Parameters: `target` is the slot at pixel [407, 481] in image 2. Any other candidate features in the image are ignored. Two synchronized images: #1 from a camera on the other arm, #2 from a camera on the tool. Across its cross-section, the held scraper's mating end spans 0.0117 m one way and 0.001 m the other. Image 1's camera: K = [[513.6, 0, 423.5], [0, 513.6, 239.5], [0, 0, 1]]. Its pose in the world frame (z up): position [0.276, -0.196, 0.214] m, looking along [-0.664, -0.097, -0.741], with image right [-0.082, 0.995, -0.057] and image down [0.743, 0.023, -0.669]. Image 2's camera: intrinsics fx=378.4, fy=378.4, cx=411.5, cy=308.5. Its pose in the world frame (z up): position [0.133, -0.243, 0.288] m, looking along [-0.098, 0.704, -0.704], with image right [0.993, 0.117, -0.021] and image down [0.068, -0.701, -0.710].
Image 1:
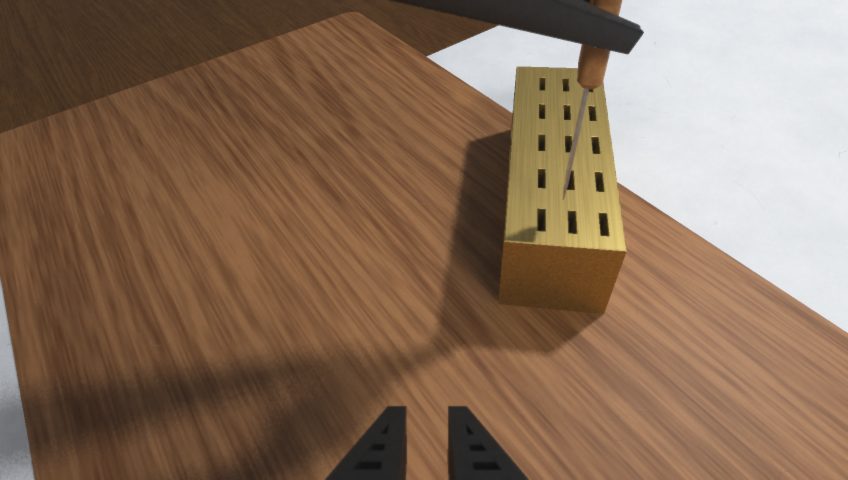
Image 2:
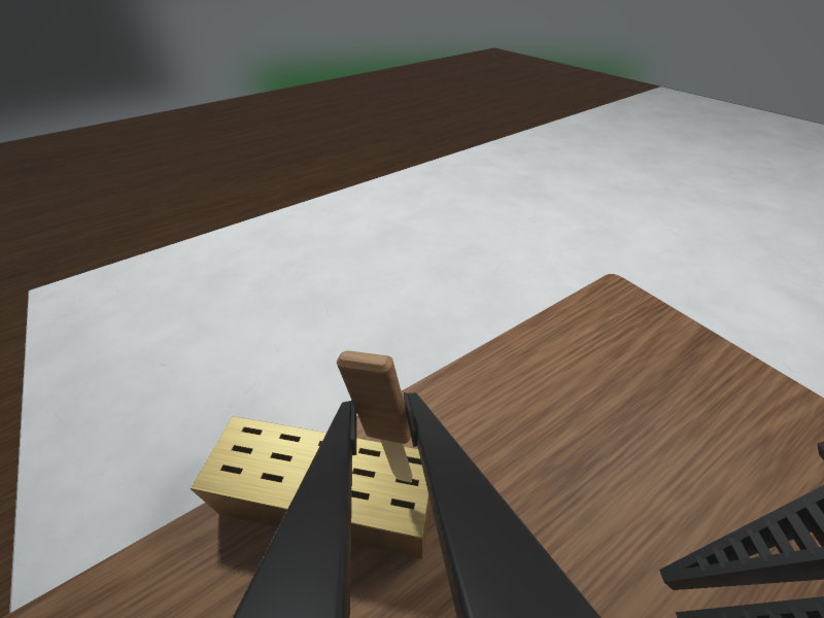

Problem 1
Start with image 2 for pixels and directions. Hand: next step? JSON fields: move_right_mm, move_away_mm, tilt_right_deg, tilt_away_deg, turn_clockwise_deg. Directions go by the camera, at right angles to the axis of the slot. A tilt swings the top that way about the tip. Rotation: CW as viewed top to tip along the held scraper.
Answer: {"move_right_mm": 1.5, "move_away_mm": 5.9, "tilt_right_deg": 6, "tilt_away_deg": -4, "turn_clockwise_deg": -5}

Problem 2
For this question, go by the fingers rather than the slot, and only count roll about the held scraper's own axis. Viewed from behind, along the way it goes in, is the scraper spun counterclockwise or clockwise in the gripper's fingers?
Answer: clockwise
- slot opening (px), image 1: (572, 221)
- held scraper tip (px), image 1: (563, 194)
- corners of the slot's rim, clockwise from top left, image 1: (567, 210), (575, 210), (576, 233), (568, 233)
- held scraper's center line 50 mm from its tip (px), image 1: (588, 79)
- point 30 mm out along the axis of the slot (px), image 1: (584, 169)
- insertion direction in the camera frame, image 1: [0.06, 0.67, 0.74]
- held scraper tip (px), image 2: (404, 480)
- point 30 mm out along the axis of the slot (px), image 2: (405, 460)
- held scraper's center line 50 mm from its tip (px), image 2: (389, 435)
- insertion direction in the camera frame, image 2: [0.02, 0.71, 0.70]
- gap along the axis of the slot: 16 mm
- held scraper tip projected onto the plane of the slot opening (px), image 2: (405, 491)
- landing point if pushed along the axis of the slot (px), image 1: (558, 221)
